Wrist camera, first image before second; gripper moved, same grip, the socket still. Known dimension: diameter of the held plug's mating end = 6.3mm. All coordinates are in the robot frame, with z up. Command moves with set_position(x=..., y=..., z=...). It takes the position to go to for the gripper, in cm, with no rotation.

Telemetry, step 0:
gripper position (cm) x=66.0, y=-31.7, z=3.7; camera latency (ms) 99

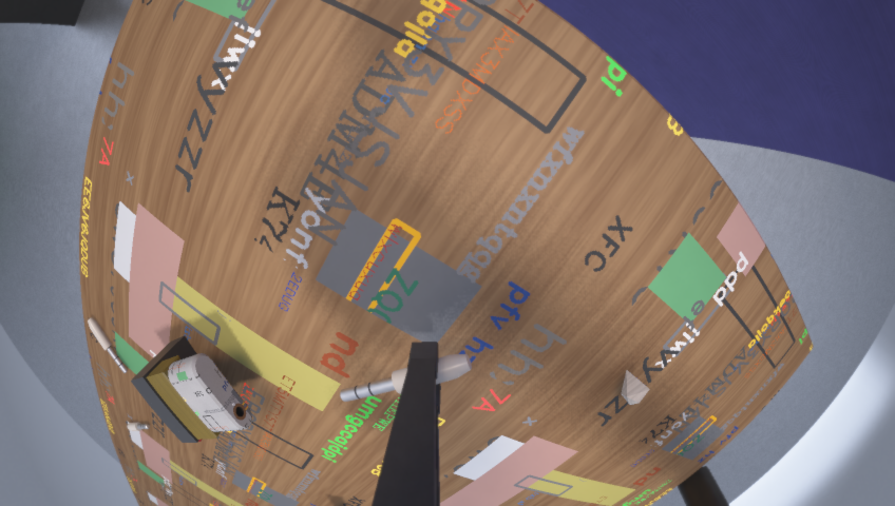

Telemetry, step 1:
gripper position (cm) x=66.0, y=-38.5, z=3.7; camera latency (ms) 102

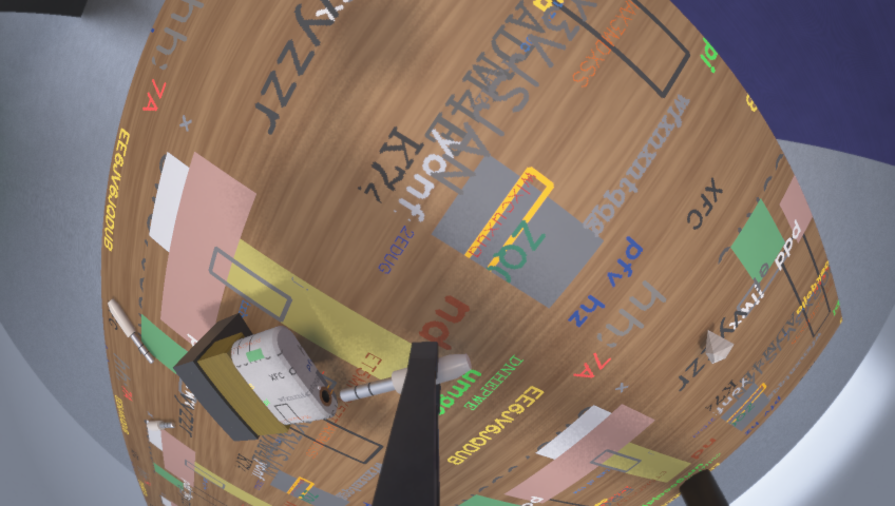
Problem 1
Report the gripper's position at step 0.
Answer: x=66.0, y=-31.7, z=3.7

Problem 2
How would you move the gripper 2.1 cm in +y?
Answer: set_position(x=66.0, y=-36.4, z=3.7)
